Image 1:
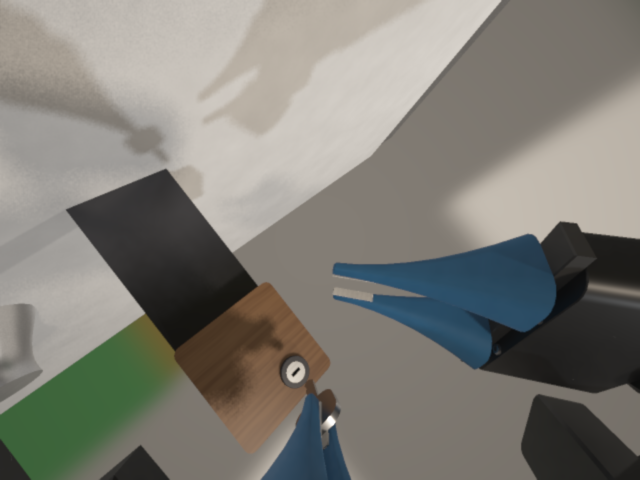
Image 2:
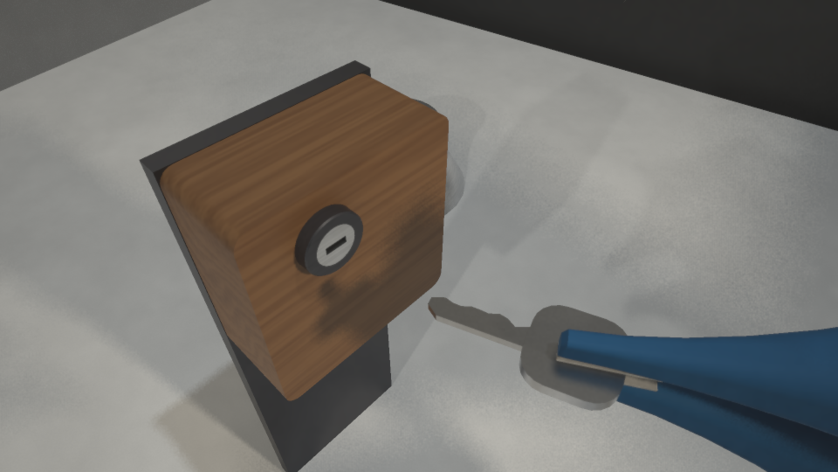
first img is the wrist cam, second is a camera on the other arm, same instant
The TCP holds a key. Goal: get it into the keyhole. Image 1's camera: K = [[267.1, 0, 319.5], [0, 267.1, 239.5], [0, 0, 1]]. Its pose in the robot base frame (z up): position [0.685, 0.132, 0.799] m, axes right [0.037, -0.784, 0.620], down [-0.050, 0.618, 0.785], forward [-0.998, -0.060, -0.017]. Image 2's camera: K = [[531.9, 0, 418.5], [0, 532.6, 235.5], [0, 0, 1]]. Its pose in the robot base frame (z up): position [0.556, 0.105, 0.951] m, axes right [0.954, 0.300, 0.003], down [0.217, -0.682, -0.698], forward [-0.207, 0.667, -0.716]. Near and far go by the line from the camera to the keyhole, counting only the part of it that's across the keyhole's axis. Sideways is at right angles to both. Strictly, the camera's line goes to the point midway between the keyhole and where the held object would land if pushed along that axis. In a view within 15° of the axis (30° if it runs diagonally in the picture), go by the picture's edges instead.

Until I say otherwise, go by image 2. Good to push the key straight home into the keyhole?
No. Tilt the key's tail end 17° toward the bottom of the picture and 8° toward the viewer, pivoting on its tip. Move the key 2.8 mm toward the bottom of the picture and 1.5 mm toward the viewer. Then slide it straight in.
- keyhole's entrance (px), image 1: (295, 372)
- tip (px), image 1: (308, 382)
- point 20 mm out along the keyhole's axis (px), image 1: (306, 375)
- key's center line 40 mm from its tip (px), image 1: (320, 424)
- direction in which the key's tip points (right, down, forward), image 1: [-0.16, 0.11, 0.98]
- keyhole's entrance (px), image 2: (336, 245)
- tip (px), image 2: (429, 303)
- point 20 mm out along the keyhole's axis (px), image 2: (391, 288)
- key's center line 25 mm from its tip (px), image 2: (535, 340)
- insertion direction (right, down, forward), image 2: [-0.72, -0.50, 0.48]
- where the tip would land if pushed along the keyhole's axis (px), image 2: (345, 238)
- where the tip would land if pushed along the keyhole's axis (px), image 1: (292, 375)
